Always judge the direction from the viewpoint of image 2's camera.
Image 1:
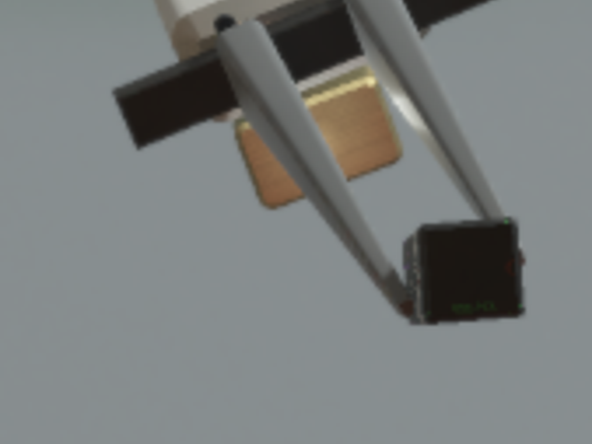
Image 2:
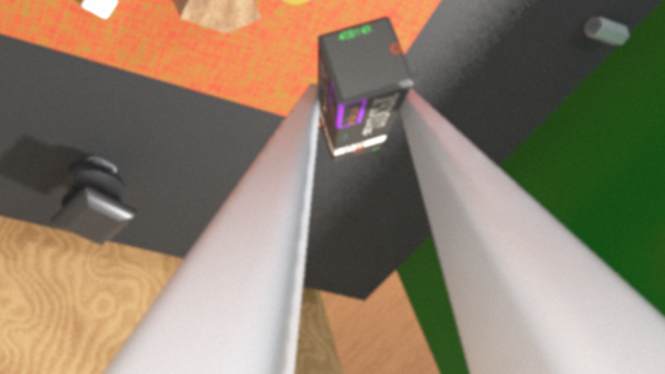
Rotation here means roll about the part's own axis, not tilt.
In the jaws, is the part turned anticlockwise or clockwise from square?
anticlockwise
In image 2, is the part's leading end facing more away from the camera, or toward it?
away
